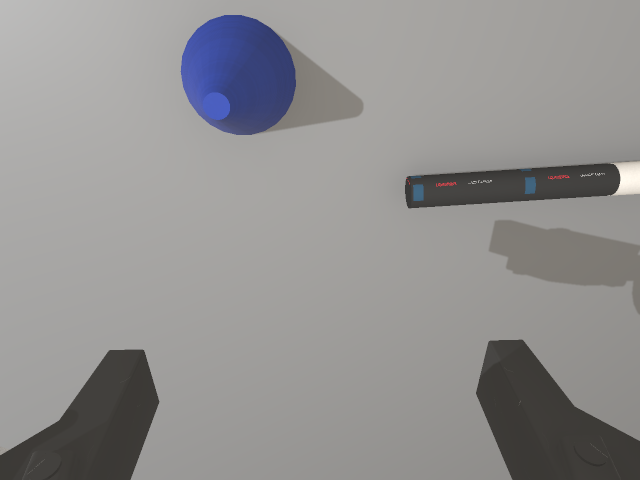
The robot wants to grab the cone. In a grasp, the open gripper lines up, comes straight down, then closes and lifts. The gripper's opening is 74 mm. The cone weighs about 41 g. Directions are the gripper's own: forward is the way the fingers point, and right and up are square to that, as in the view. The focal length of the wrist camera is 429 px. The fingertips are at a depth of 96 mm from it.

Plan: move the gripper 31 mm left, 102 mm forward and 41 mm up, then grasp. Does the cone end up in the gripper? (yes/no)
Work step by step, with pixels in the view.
Open fingertips: [133, 94] and [328, 90]
Their height above the table: 35 mm
Way in: clear.
The fingers overlap it by 20 mm from their tips.
Width at the pads: 24 mm
Once gripped, the pads press on it about 20° from head-on.
Weight: about 41 g
Center of mass: [233, 85], 1 mm horizontally from the middle of where it's gripped
The pads can hold that.
Answer: yes

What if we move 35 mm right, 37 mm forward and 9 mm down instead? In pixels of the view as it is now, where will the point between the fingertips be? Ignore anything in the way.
[429, 300]

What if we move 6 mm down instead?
[318, 391]

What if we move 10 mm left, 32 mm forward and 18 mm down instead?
[284, 335]
